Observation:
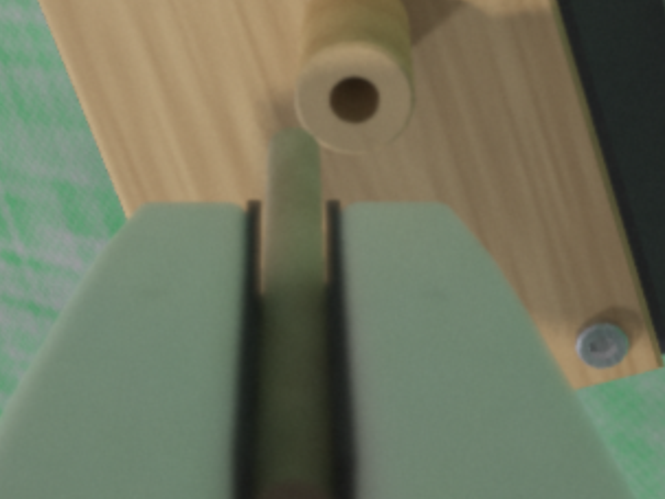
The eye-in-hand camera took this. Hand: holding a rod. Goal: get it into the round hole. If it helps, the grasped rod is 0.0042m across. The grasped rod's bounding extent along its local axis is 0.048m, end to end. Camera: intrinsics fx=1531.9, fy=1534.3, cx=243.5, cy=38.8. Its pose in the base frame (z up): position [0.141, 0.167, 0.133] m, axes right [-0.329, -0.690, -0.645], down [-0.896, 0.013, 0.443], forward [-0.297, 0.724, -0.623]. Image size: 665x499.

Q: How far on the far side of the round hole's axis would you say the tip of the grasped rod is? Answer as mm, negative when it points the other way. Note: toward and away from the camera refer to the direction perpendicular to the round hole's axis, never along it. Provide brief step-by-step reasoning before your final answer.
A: Leading end at [293, 151], round hole at [354, 100]
Gap along the axis ≈ 9.7 mm
Pushed straight in, it lands at [297, 105]
Its miss has a component of 8.6 px away from the camera
Scale that way ≈ 10.76 px/mm
Offset = 8.6 / 10.76 = 0.8 mm
Final answer: 0.8

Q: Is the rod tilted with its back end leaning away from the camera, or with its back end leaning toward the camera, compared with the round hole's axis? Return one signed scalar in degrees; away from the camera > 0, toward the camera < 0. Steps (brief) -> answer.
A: If it were straight, the rod would be seen about 24° from end-on
It's seen about 23° from end-on
Its back end leans 24 - 23 = 1° toward the camera, so its leading end points away from the camera
Final answer: -1

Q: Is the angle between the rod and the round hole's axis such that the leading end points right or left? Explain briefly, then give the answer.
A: Leading end at [293, 151]
30 mm back along its center line: [293, 339]
If it were straight, that would be at [274, 347]
The difference has a component of 19.0 px right
At about 16.13 px/mm, that's 19.0 / 16.13 = 1.2 mm
Its back end leans asin(1.2 / 30) = 2° that way, so its leading end points left
Final answer: Left

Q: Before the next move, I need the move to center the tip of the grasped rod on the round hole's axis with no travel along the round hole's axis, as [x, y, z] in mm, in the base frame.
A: [-1.0, -3.7, -3.0]

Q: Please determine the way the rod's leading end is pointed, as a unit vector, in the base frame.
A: [-0.01, 0.66, -0.75]
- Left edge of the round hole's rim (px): [328, 98]
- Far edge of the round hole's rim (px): [353, 123]
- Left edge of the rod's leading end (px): [267, 150]
